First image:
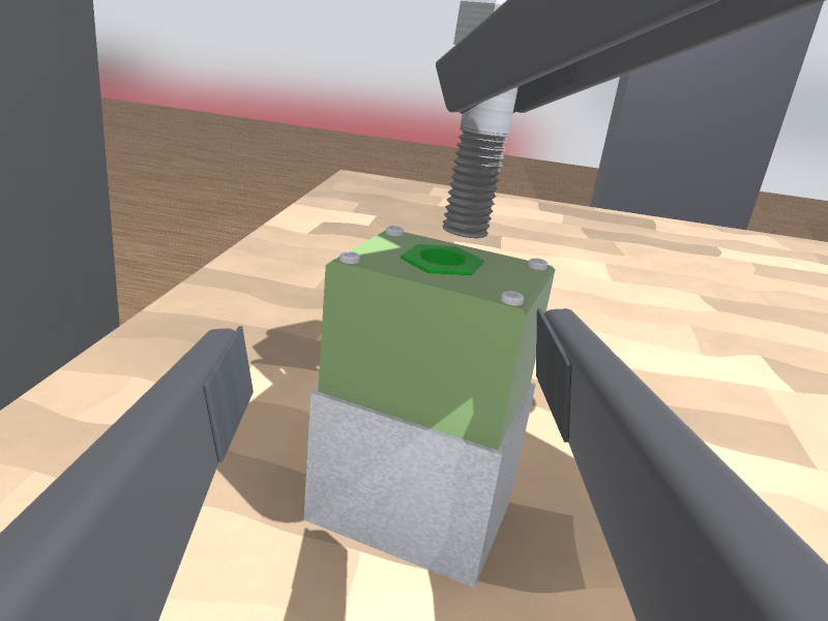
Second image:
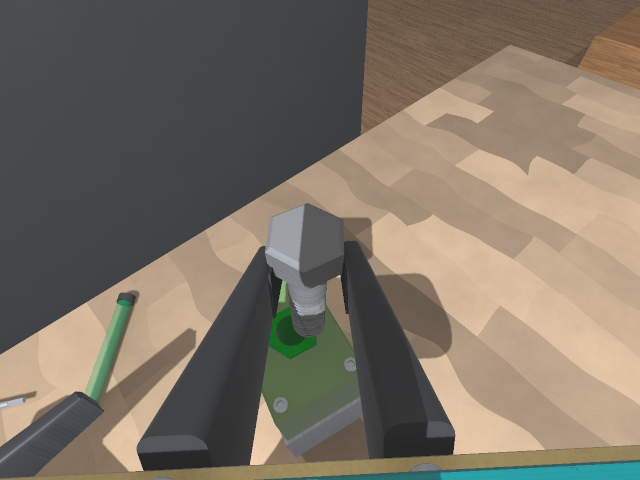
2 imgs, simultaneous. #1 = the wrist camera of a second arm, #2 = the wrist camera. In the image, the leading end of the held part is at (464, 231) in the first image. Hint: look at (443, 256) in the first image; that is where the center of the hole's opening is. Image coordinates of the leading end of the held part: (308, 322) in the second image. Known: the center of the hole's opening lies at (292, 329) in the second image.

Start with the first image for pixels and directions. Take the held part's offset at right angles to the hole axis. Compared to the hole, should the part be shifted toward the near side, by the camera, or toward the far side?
Toward the near side, 6.5 mm.

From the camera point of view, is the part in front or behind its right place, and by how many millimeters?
Behind, 6.5 mm
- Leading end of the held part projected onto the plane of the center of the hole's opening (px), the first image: (461, 253)
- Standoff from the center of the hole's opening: 7.7 mm
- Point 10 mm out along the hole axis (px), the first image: (447, 228)
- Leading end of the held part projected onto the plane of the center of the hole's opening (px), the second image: (309, 329)

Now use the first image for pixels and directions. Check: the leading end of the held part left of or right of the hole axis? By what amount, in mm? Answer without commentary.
Right, 5.9 mm

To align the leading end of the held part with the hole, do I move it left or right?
Left
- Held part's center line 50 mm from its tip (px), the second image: (306, 266)
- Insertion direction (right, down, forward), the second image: [0.04, 0.60, 0.80]
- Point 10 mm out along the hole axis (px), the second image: (289, 321)

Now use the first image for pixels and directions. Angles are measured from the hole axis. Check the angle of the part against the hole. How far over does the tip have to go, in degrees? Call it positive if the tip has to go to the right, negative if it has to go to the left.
+2.2°

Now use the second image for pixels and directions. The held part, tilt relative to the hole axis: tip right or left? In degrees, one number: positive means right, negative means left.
-3.0

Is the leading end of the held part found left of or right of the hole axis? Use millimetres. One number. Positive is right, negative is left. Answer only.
8.6
